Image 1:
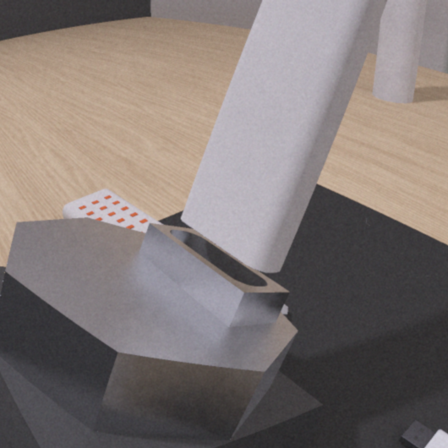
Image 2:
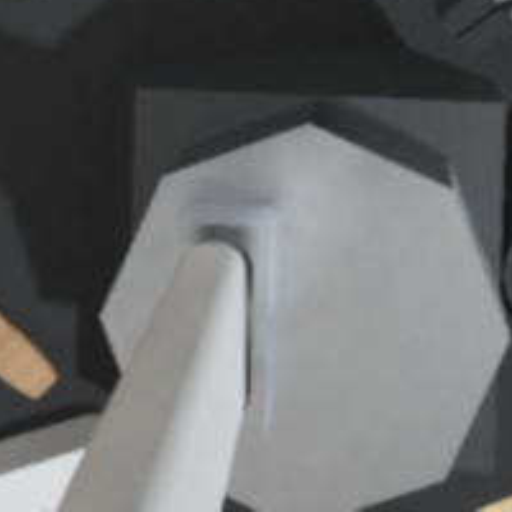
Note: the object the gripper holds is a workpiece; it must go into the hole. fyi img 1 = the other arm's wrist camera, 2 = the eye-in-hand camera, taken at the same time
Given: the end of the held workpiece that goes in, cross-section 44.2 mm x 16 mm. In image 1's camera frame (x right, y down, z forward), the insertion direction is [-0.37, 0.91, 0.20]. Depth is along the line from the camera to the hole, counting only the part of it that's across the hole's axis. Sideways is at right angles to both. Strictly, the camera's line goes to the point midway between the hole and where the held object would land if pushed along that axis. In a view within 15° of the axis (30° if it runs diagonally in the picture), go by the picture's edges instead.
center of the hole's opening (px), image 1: [216, 256]
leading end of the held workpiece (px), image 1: [227, 242]
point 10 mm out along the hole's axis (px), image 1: [226, 230]
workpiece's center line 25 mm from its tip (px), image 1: [253, 176]
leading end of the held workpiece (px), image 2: [211, 334]
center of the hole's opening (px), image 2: [217, 330]
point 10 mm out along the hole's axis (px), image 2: [208, 353]
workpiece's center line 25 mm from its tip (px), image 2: [189, 399]
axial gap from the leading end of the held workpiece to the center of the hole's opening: 7 mm
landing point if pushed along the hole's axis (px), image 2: [217, 319]
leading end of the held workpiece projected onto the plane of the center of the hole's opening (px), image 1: [221, 259]
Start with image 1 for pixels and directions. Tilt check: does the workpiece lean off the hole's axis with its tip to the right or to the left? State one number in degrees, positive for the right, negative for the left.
+1
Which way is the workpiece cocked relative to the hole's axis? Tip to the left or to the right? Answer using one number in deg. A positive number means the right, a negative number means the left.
+1
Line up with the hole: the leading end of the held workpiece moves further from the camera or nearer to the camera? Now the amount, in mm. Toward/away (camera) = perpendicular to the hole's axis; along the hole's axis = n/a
2 mm further
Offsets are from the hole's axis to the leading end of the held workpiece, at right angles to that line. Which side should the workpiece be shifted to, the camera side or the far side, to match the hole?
The far side, 2 mm.
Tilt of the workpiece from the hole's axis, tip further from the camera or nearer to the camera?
further
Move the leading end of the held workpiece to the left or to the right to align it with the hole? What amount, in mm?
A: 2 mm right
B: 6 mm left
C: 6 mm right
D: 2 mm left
D
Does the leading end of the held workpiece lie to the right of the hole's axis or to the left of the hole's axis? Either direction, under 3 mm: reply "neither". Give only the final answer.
neither
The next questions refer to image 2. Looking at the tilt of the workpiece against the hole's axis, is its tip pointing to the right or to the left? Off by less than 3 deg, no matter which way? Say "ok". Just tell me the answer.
ok
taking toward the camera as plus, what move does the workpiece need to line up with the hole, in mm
-2 mm
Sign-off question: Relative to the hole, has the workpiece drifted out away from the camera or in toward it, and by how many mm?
In toward the camera, 2 mm
